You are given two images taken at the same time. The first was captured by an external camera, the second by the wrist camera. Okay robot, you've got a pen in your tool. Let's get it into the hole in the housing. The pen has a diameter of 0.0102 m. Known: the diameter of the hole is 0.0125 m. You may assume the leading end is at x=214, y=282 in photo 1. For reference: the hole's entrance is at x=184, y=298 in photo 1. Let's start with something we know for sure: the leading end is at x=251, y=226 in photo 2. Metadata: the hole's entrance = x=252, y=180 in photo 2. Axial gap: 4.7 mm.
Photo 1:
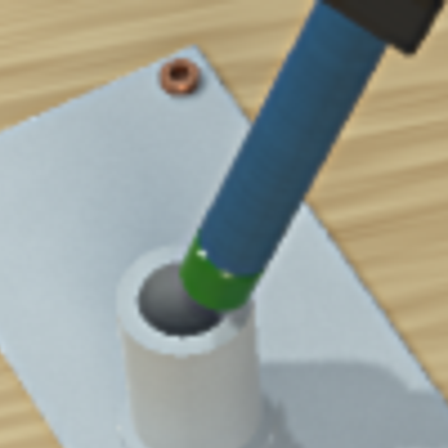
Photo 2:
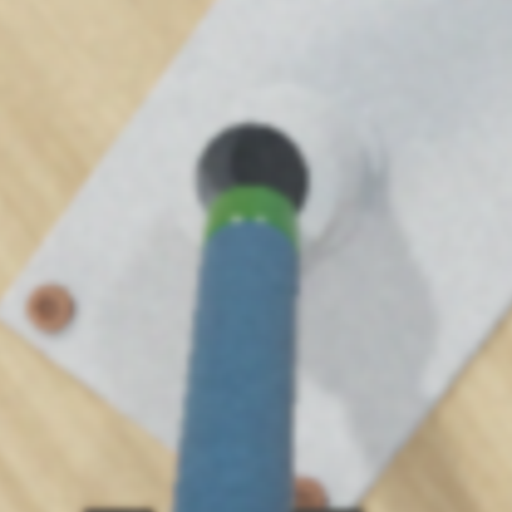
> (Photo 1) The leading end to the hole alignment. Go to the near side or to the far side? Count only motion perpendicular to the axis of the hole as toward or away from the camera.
far side

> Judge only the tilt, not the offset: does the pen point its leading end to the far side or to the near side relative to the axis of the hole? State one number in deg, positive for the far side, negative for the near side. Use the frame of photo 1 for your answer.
4

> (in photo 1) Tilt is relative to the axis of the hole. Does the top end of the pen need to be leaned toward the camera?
No

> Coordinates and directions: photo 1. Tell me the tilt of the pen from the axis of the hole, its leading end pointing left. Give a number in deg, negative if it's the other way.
21

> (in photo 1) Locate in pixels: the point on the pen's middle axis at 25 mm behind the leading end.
x=274, y=170

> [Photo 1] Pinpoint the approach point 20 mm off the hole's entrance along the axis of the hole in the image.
x=174, y=201

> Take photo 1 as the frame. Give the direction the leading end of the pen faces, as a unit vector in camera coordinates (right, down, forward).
[-0.33, 0.40, 0.86]

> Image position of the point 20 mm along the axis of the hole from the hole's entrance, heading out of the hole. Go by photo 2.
x=219, y=197

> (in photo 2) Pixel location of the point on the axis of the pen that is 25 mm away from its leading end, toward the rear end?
x=244, y=342

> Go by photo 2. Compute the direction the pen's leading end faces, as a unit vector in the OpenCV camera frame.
[0.00, -0.49, 0.87]

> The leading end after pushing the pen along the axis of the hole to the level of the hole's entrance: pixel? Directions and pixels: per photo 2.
x=259, y=221

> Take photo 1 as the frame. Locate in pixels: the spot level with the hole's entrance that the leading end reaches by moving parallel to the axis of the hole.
x=216, y=305
